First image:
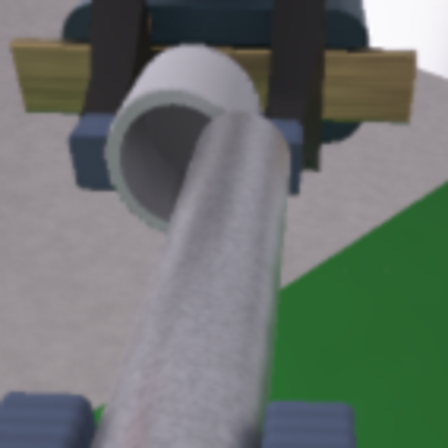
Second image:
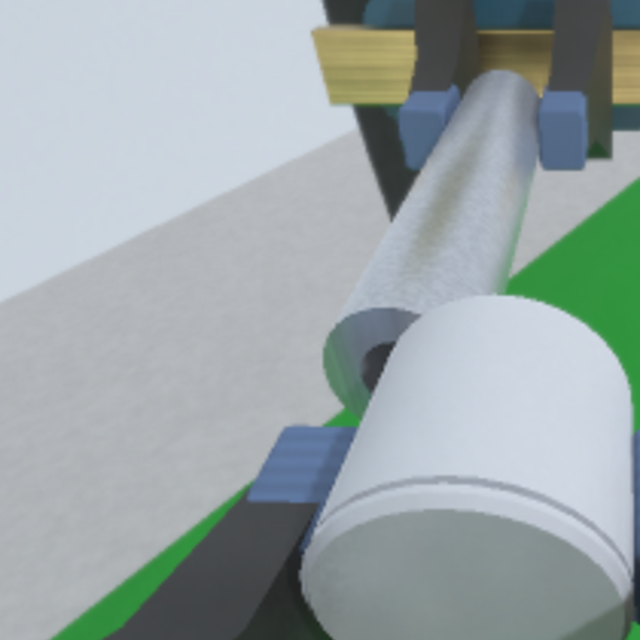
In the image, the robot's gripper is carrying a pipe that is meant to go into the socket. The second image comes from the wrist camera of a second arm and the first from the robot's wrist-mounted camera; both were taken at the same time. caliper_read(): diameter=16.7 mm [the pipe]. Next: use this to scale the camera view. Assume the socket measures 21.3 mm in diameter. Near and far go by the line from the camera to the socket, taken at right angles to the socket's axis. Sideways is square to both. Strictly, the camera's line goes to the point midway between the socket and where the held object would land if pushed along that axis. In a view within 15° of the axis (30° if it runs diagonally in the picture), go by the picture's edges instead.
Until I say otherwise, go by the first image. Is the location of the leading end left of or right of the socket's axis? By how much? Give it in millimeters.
Right, 10.2 mm
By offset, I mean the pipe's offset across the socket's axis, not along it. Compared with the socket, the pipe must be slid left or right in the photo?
Left
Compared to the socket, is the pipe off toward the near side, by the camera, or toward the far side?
Toward the near side, 6.0 mm.
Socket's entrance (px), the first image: [179, 168]
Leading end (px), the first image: [242, 162]
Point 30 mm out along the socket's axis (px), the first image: [150, 245]
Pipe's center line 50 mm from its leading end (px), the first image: [210, 314]
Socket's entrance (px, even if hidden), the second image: [510, 406]
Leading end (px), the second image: [402, 378]
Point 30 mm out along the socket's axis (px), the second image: [535, 275]
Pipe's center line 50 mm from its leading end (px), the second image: [473, 197]
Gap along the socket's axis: 2.0 mm
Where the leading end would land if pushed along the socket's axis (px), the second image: [398, 389]
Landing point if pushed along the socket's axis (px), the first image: [243, 157]
